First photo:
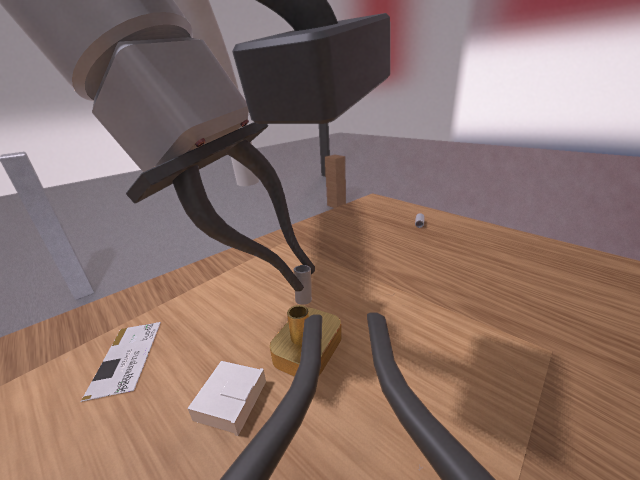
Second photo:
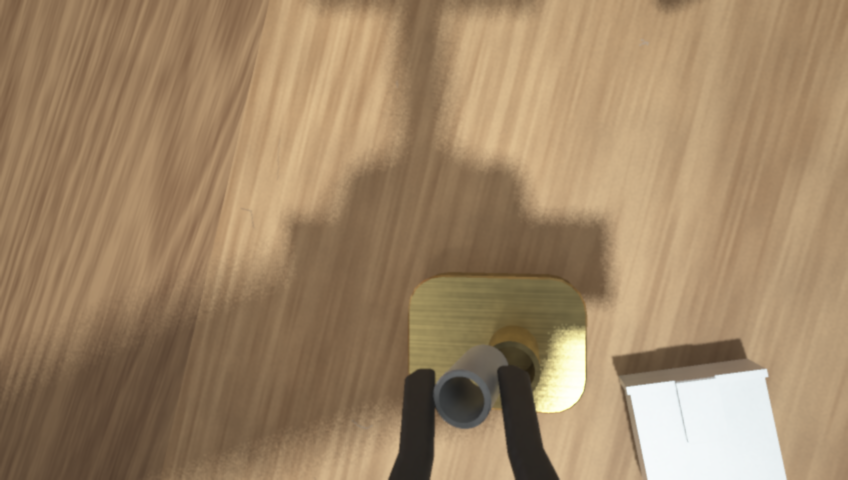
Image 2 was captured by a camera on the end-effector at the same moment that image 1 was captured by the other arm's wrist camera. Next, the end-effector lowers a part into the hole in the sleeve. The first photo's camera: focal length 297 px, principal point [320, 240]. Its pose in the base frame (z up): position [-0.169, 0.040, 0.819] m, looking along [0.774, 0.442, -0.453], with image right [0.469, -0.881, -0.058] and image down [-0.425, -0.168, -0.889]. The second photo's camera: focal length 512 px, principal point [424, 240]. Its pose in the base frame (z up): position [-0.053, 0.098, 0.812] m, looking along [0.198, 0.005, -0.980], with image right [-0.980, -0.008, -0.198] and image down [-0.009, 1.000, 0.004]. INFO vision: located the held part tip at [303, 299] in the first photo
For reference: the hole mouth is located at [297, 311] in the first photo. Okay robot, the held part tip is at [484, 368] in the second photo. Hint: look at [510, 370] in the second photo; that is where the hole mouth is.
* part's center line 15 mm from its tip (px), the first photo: [302, 279]
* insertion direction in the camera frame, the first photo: [0.06, 0.89, 0.45]
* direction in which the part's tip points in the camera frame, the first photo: [0.01, 0.93, 0.37]
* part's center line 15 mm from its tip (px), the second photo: [470, 388]
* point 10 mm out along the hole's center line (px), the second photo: [509, 382]
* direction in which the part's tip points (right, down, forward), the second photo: [0.30, -0.01, 0.95]
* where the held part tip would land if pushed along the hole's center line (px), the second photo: [486, 362]
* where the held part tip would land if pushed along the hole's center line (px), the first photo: [304, 307]
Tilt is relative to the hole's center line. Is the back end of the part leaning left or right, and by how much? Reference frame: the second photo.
Left, 6°
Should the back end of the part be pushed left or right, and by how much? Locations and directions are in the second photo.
Right, 6°
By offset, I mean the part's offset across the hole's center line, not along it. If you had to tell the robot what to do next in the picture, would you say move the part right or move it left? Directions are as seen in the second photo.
I'd say move it right.
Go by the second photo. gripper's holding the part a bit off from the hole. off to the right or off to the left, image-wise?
to the left
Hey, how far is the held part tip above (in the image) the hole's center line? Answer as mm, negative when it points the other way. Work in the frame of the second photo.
1.6
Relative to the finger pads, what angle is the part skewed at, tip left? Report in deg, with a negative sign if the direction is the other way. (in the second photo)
-13
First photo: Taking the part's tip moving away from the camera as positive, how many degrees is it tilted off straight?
-5°
